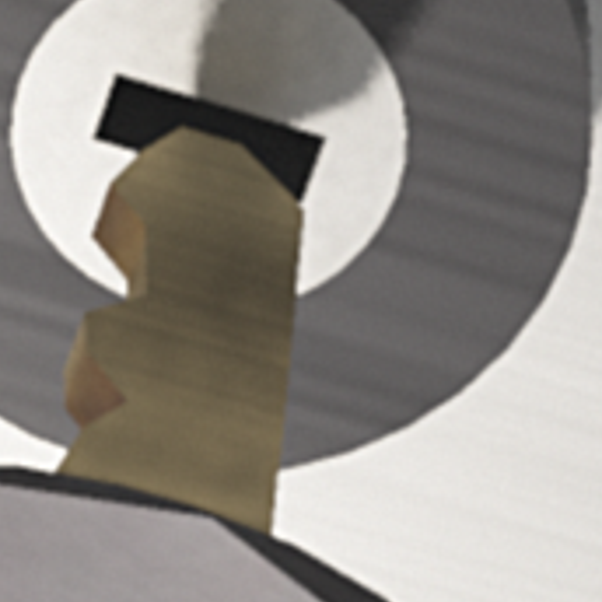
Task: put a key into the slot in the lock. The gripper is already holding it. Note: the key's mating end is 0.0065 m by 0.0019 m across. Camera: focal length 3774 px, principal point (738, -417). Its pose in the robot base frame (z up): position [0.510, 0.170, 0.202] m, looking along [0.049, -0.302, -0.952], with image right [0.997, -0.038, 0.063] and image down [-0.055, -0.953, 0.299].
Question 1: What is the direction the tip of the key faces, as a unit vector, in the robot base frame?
[0.00, 0.00, -1.00]
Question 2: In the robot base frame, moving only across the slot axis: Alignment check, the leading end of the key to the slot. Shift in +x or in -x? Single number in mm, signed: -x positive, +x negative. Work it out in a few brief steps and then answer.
Move right ≈ 0.1 mm, along [0.97, -0.22, 0.00]
Move away from the camera ≈ -0.1 mm, along [-0.22, -0.97, 0.00]
x: 0.1 × 0.97 + -0.1 × -0.22 = 0.1 mm
Answer: -0.1
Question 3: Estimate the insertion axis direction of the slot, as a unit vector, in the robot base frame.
[0.00, 0.00, -1.00]
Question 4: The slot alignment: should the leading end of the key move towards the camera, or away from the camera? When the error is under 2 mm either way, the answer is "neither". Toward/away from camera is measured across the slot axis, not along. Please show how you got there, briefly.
Tip at (201, 163), slot at (209, 137)
Gap along the axis ≈ 1.6 mm
Pushed straight in, it lands at (205, 140)
Its miss has a component of 3.1 px away from the camera
Scale that way ≈ 28.41 px/mm
Offset = 3.1 / 28.41 = 0.1 mm
Answer: neither
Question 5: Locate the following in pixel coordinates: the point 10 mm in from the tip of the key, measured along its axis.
(177, 315)
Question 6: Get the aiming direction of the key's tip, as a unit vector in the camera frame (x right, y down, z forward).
[-0.06, -0.30, 0.95]
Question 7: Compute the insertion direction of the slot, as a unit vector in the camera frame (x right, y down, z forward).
[-0.06, -0.30, 0.95]
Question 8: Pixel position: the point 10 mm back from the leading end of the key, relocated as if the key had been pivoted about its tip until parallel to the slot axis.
(177, 316)
